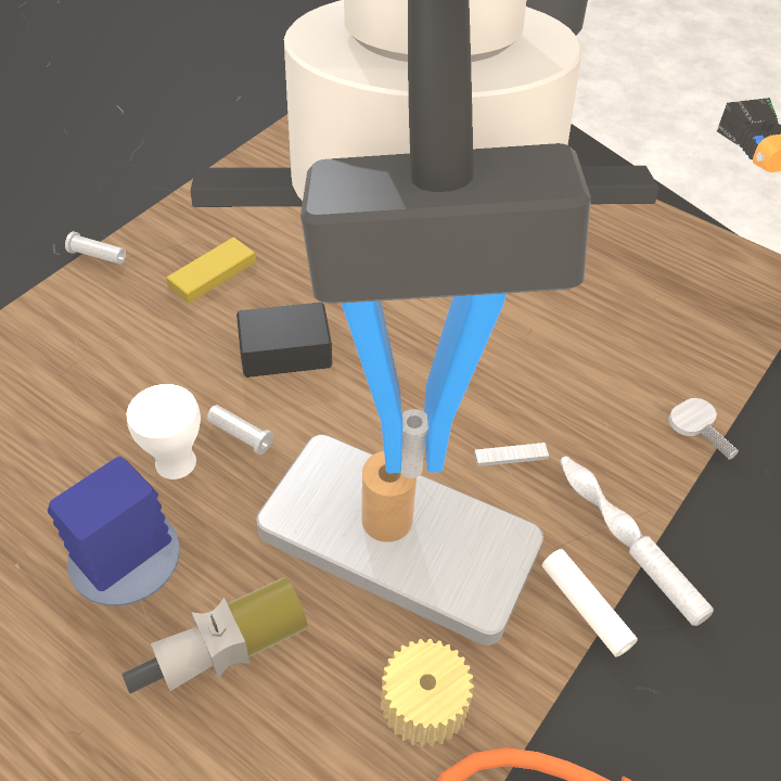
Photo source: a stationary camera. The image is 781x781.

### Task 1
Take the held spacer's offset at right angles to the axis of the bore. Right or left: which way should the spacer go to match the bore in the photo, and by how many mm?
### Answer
Left, 8 mm
